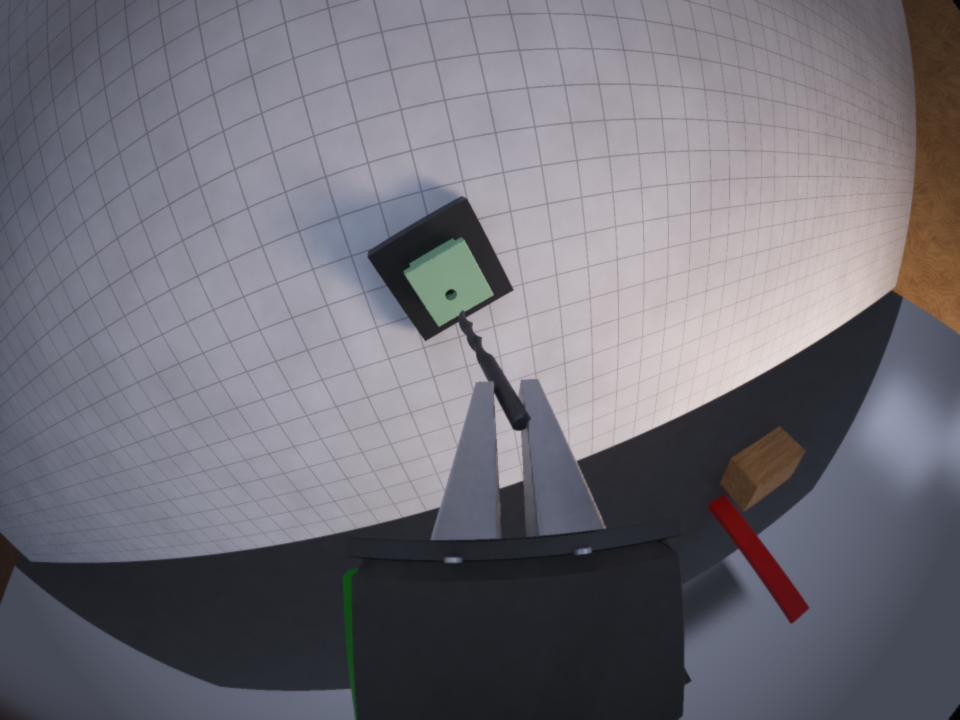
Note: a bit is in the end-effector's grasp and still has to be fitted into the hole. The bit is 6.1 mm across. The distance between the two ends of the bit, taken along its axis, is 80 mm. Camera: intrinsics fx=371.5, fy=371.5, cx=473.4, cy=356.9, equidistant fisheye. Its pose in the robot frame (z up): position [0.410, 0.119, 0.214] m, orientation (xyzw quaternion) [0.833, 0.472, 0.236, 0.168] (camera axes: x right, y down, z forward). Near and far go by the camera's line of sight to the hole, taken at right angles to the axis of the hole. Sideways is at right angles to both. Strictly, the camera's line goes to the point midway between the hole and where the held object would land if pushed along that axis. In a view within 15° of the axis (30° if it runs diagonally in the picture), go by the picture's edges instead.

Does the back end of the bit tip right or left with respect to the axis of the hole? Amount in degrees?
1° right
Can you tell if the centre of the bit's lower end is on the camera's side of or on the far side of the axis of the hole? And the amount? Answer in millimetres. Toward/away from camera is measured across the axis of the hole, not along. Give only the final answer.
1 mm to the far side
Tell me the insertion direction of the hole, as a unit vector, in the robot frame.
[0.00, 0.00, -1.00]
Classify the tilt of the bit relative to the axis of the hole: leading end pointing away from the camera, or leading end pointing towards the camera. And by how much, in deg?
1° away
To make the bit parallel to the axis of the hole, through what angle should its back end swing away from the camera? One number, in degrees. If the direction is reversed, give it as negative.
1
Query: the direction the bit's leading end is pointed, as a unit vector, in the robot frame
[0.02, -0.02, -1.00]
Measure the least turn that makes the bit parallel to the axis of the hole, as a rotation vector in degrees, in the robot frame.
[1, 1, 0]
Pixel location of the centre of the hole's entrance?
[451, 294]
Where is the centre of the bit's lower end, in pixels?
[461, 316]
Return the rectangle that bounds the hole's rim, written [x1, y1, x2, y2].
[445, 289, 457, 300]
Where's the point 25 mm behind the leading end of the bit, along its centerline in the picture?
[474, 339]
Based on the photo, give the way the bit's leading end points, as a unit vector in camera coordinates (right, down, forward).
[-0.24, -0.47, 0.85]
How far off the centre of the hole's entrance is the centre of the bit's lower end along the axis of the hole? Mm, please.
26 mm
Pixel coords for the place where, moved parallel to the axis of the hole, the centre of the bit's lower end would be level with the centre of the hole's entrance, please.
[451, 295]
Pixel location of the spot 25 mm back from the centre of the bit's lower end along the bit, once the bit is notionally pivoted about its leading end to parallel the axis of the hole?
[474, 341]
